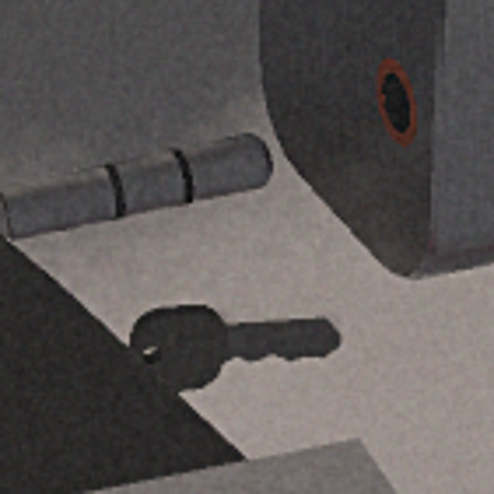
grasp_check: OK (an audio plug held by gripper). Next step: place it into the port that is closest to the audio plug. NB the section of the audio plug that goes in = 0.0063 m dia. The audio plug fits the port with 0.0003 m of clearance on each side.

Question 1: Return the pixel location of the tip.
(264, 158)
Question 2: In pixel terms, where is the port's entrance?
(396, 102)
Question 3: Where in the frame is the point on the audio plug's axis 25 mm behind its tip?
(39, 207)
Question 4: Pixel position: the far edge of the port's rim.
(384, 105)
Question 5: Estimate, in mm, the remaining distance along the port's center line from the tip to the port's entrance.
16.3 mm
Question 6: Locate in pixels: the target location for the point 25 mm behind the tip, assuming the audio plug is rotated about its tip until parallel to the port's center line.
(39, 206)
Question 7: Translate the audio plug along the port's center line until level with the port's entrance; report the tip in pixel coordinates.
(414, 126)
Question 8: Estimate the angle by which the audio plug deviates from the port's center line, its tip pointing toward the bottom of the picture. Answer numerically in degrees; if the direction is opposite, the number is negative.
0
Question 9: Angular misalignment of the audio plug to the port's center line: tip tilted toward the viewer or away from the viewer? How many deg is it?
0°
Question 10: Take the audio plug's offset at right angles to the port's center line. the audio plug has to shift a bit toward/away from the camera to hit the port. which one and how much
away, 3.2 mm
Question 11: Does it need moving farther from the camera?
Yes.
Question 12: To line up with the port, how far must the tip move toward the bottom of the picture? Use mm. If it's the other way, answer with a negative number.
-3.1
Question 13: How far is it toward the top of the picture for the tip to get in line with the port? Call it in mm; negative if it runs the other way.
3.1
